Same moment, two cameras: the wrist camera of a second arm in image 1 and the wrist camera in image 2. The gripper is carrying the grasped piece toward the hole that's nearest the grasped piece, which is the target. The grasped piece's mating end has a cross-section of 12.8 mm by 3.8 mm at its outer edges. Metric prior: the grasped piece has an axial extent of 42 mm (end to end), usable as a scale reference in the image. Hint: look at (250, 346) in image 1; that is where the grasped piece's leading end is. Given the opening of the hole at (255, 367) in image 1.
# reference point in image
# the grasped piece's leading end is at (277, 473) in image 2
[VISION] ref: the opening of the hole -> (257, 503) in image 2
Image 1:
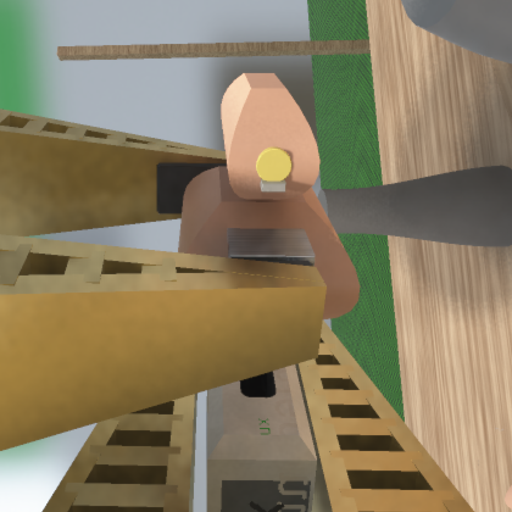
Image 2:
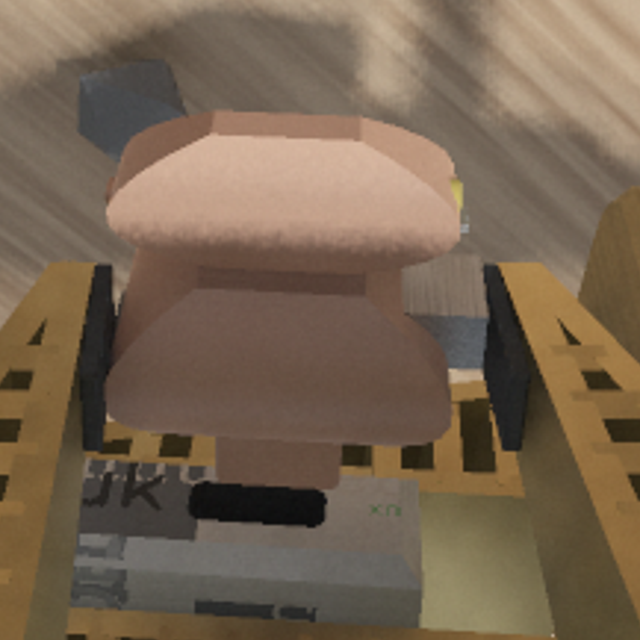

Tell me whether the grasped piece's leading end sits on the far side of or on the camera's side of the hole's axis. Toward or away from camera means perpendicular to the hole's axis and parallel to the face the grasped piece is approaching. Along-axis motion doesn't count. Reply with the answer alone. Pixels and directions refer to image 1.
Camera's side
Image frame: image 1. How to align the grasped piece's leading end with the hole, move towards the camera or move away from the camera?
Away
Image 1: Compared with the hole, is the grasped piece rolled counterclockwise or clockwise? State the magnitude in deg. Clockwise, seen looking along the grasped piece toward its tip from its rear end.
0°
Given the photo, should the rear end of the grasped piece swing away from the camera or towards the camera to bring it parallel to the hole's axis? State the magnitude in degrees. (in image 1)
0°
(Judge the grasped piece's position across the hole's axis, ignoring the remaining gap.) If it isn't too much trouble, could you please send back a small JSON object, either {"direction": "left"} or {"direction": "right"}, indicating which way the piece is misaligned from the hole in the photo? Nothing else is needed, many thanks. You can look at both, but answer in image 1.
{"direction": "left"}
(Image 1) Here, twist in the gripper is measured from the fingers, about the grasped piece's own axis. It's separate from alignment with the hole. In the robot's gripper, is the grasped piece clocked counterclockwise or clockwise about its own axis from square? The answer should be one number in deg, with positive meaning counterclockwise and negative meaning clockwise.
-5
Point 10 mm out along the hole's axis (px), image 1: (258, 315)
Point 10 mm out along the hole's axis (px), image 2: (258, 432)
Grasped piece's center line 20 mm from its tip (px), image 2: (281, 319)
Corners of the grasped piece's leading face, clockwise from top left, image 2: (220, 457), (337, 464), (336, 490), (217, 482)
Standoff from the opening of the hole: 6 mm
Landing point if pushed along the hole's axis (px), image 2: (276, 513)
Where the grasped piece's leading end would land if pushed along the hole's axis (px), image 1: (249, 375)
